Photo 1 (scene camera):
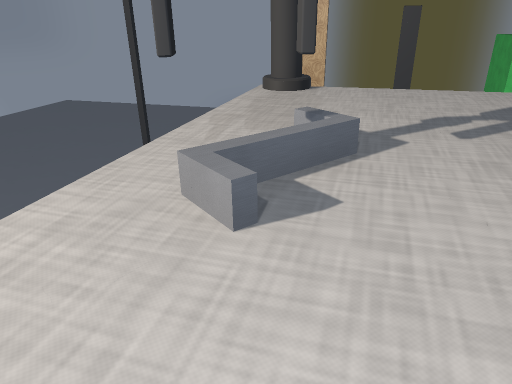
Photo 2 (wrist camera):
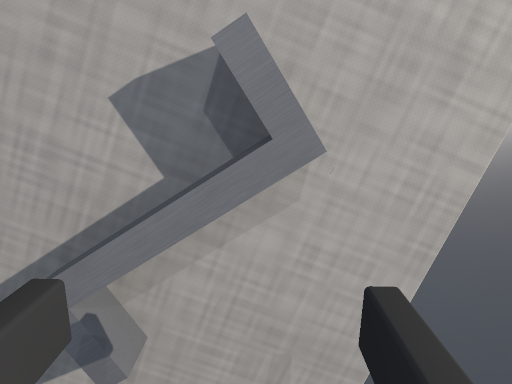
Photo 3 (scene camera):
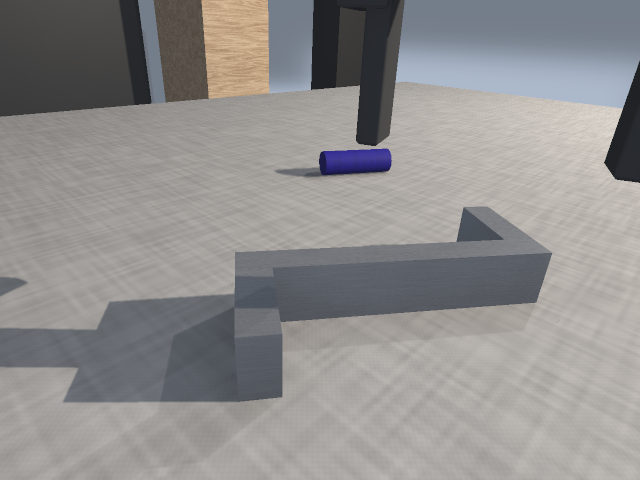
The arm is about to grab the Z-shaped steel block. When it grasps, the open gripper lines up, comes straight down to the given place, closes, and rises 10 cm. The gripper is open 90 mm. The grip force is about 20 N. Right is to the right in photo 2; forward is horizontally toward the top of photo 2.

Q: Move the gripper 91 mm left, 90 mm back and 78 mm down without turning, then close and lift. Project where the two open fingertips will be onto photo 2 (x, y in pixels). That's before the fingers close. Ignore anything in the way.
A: [15, 363] and [161, 367]

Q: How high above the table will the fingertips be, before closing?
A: 11 mm

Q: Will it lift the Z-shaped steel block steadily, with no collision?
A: No.

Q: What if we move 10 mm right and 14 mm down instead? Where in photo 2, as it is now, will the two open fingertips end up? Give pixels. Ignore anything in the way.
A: [121, 285] and [377, 291]

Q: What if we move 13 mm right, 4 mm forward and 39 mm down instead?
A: [151, 247] and [363, 251]
